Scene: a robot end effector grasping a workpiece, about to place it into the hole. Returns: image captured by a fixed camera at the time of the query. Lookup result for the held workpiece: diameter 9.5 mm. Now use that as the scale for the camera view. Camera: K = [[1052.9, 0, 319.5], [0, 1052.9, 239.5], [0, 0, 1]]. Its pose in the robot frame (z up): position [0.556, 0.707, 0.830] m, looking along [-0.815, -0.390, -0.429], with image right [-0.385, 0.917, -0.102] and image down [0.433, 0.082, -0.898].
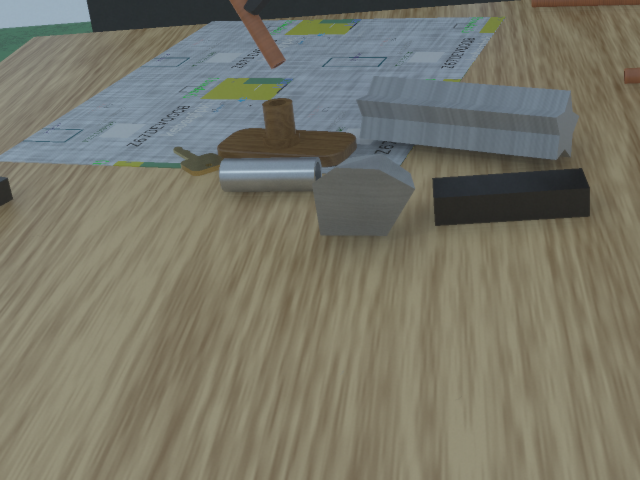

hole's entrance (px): (277, 102)
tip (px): (278, 64)
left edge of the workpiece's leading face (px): (271, 69)
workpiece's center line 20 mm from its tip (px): (259, 33)
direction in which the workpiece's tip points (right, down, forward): [0.52, 0.85, 0.01]
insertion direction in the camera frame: [0.10, 0.90, 0.43]
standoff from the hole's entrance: 21 mm
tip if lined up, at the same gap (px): (272, 66)
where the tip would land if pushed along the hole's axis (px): (283, 101)
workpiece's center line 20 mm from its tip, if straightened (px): (274, 29)
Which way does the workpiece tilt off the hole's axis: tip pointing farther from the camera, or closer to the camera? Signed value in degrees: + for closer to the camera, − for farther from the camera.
25
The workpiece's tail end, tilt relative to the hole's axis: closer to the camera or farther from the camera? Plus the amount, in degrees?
25° farther
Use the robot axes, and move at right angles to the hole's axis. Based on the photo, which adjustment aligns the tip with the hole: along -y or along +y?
-y
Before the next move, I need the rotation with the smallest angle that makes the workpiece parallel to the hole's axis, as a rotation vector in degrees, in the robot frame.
[-33, 10, 0]
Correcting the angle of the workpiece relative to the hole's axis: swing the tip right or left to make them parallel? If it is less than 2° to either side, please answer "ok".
left
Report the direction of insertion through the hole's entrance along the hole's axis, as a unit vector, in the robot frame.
[0.00, 0.00, -1.00]
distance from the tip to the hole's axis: 4 mm
